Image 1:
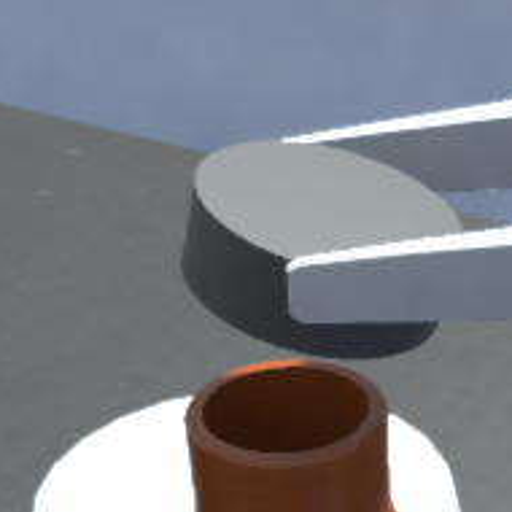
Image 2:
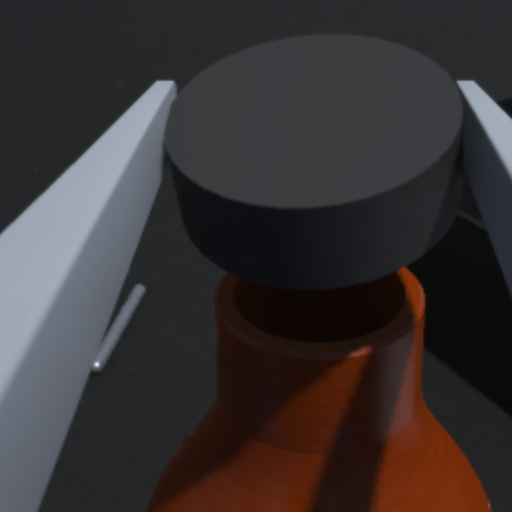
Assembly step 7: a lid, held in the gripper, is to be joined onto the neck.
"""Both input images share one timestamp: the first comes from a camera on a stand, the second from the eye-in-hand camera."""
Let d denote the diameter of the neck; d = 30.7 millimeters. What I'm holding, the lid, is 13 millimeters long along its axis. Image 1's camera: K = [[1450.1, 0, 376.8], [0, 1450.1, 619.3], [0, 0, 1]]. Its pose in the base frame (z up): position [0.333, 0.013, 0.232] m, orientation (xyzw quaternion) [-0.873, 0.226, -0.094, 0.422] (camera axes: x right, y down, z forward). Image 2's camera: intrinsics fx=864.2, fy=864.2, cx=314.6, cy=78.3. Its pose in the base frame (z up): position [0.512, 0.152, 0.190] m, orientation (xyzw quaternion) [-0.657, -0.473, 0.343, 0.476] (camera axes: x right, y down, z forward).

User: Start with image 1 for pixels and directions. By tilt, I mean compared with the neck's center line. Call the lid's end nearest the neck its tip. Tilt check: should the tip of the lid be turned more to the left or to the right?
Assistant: right

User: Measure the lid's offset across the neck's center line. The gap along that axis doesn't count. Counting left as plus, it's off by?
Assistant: -5.0 mm

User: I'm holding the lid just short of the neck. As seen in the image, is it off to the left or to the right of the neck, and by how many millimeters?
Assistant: To the right, 5.0 mm

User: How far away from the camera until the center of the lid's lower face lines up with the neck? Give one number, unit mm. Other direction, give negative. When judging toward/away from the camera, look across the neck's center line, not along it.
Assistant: -0.6

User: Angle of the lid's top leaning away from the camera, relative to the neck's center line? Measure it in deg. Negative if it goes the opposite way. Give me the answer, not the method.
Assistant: -4

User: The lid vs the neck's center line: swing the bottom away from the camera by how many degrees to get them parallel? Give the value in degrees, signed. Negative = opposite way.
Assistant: -4
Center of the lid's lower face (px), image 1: (311, 287)
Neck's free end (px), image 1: (285, 408)
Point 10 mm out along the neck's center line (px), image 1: (281, 348)
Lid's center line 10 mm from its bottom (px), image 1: (326, 223)
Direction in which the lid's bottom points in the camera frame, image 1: [-0.23, 0.73, 0.64]
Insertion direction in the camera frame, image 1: [0.03, 0.78, 0.63]
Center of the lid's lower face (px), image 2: (320, 187)
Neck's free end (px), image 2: (319, 290)
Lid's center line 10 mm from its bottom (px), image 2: (314, 126)
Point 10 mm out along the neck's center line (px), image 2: (319, 229)
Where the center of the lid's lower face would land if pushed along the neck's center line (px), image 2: (320, 310)
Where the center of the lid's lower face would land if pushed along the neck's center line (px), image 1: (318, 404)

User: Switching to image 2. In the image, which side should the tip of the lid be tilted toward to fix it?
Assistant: Left

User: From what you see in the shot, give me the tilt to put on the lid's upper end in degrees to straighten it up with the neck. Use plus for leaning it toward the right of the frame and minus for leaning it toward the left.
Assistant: 5°
